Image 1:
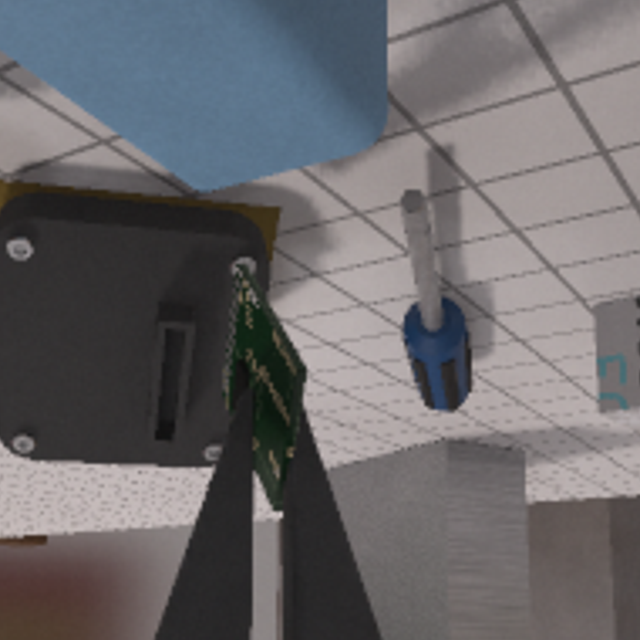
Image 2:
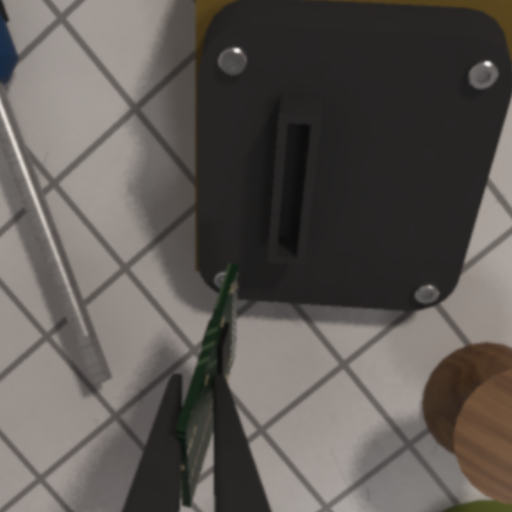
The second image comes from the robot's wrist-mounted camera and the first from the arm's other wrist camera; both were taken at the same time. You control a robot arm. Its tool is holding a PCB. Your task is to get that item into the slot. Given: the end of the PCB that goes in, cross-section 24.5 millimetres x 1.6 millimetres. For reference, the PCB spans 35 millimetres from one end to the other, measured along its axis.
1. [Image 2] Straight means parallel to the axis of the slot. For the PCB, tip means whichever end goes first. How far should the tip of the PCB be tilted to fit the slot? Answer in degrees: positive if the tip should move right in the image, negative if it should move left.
-9°

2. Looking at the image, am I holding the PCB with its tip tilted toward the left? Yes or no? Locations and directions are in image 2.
No

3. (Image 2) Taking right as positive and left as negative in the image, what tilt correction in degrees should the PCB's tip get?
-9°

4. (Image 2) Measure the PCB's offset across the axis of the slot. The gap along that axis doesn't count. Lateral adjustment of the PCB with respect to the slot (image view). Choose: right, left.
Right

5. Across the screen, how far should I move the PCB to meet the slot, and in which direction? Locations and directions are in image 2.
8.7 mm to the right

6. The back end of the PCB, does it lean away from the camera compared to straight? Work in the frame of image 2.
Yes

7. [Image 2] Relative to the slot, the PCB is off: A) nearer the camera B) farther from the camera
B
